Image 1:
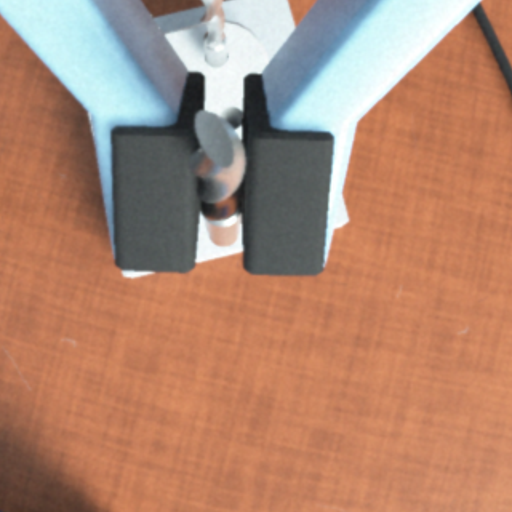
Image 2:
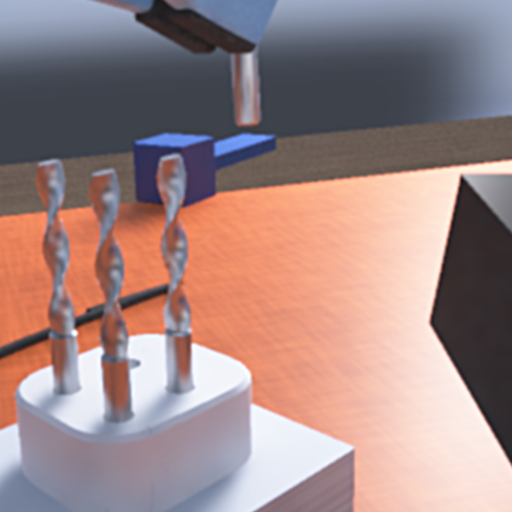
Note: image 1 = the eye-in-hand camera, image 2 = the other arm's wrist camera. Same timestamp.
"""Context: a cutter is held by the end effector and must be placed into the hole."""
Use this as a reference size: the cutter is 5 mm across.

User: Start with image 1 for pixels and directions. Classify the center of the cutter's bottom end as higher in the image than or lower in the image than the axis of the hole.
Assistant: Lower
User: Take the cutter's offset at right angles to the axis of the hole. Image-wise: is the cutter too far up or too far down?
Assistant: Too far down
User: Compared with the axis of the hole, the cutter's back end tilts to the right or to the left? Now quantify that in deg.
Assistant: Right, 1 degree
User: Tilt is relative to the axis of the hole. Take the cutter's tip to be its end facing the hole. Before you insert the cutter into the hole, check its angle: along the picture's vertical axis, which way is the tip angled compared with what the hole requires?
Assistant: Down
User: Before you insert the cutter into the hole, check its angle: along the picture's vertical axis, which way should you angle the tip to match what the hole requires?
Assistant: Up
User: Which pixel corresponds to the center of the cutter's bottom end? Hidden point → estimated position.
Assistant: (223, 231)
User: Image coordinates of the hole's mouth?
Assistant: (231, 118)
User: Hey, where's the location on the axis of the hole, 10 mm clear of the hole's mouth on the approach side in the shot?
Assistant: (231, 106)
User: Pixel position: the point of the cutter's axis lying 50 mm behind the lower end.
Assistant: (216, 159)
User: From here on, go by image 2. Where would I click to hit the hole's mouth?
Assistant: (127, 363)
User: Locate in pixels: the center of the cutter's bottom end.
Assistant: (247, 123)
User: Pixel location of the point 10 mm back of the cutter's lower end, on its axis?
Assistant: (244, 72)
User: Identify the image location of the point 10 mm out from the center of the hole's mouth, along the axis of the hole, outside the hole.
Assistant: (124, 316)
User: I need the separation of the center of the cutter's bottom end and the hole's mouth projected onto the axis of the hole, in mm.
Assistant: 44.0 mm
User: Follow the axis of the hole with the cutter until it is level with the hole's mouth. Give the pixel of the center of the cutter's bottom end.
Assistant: (251, 332)
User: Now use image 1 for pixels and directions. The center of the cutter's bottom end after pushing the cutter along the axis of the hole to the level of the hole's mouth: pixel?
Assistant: (229, 249)
